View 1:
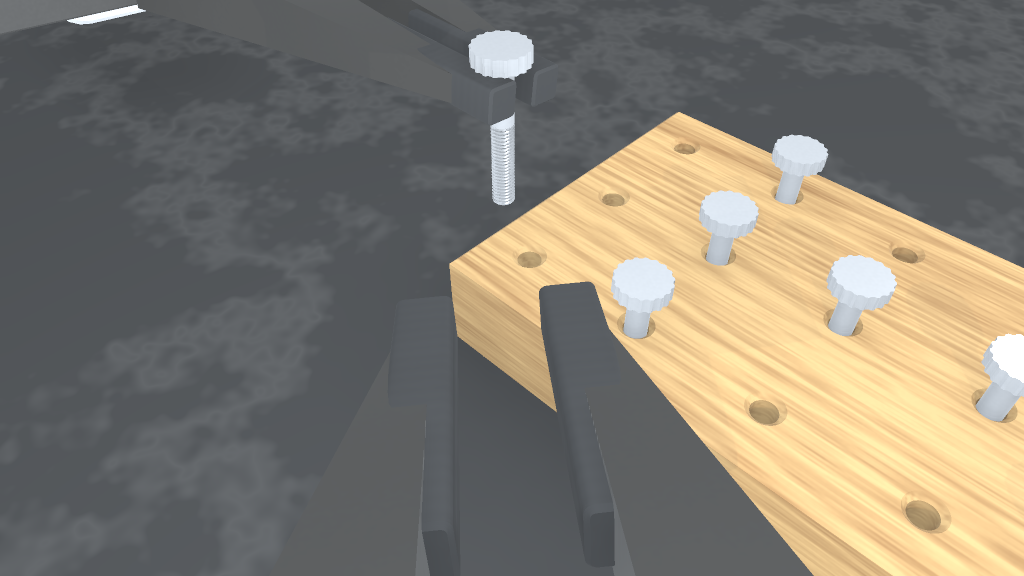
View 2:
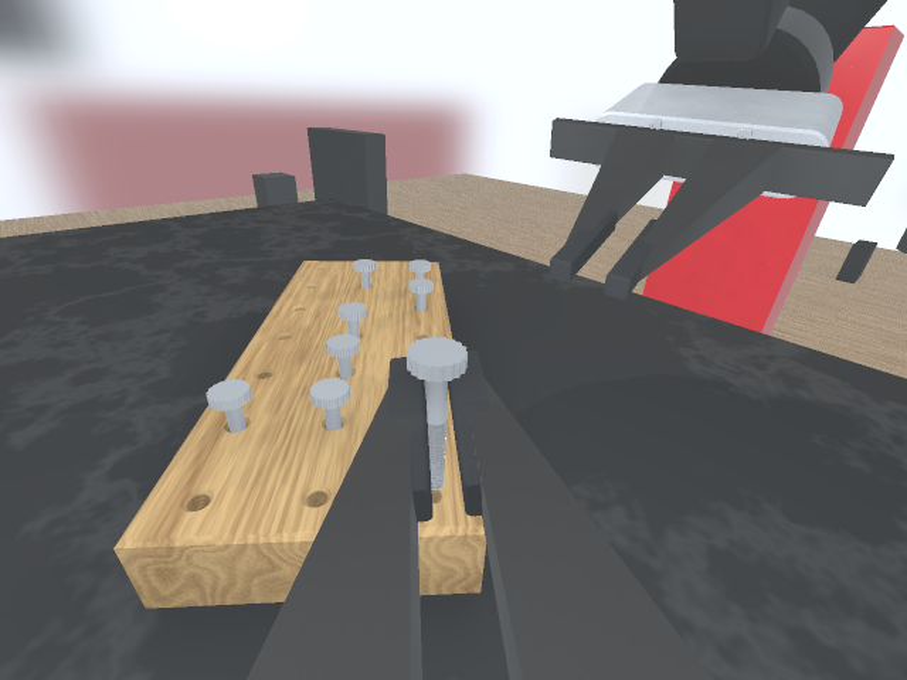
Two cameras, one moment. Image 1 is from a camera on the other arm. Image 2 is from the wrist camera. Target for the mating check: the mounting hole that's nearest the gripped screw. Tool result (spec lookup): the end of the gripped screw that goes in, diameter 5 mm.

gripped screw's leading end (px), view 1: (503, 198)
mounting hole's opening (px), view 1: (529, 256)
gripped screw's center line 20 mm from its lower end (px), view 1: (502, 119)
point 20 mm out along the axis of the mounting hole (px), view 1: (530, 184)
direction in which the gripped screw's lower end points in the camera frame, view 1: [0.01, 0.71, 0.71]
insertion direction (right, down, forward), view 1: [0.01, 0.71, 0.71]
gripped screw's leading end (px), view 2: (433, 483)
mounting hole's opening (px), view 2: (431, 492)
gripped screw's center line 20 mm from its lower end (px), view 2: (435, 415)
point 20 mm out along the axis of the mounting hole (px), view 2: (433, 433)
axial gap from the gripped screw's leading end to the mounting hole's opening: 11.8 mm
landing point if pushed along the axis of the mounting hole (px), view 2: (432, 517)
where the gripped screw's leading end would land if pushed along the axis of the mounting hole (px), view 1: (504, 239)
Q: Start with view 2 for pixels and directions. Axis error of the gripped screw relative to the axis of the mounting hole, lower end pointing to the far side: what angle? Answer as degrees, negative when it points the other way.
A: 0
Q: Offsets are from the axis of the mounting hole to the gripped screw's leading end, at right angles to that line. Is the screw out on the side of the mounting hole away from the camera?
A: No
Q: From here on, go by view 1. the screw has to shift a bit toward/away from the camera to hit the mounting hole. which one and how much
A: toward, 5.6 mm
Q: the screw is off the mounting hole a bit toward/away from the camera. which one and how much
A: away, 5.6 mm
